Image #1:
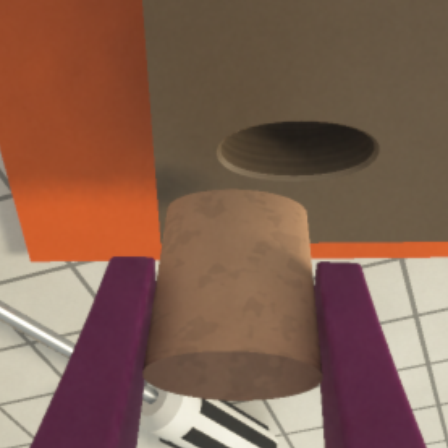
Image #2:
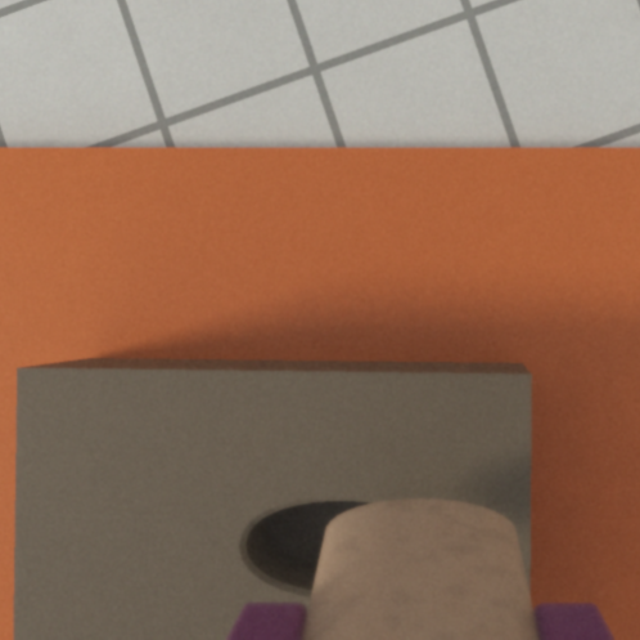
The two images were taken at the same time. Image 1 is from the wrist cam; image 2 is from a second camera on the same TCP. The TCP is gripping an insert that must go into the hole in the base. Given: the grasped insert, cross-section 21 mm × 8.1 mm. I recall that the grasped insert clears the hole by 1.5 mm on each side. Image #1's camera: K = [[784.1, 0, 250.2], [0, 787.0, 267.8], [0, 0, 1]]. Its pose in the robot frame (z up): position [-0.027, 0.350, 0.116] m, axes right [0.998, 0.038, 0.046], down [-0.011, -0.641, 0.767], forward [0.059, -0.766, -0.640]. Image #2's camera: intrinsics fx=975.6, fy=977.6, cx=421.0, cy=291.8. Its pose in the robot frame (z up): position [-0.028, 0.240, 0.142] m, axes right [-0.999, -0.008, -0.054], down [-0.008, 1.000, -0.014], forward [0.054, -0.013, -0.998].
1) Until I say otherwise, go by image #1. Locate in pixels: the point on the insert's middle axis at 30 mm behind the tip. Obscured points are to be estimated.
[233, 352]
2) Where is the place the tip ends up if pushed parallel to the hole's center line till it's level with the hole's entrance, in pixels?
[235, 171]
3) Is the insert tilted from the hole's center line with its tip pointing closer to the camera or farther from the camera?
Farther
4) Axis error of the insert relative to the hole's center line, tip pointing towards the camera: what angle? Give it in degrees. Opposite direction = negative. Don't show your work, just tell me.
-13
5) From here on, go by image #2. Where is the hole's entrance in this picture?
[343, 548]
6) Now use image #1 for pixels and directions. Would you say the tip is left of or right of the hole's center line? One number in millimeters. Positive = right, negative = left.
-10.0
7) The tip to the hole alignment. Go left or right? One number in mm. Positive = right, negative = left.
10.0
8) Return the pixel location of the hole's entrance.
[298, 152]
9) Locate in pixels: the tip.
[237, 212]
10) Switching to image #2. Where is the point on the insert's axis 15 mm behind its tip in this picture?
[420, 603]
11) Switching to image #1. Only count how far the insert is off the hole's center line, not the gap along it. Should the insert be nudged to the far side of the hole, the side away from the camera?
No
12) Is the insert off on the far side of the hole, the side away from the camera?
Yes
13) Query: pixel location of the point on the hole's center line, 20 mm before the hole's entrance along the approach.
[310, 250]
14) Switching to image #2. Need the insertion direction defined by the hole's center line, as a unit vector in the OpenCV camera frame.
[0.05, 0.01, 1.00]
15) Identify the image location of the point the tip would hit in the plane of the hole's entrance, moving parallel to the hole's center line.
[424, 516]
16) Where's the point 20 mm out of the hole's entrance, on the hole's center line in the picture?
[316, 598]
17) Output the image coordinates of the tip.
[420, 533]
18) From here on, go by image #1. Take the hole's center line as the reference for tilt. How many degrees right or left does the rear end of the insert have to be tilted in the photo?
2° right.
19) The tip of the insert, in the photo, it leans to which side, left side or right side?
right
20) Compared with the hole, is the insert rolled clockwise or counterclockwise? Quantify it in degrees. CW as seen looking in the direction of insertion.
0°
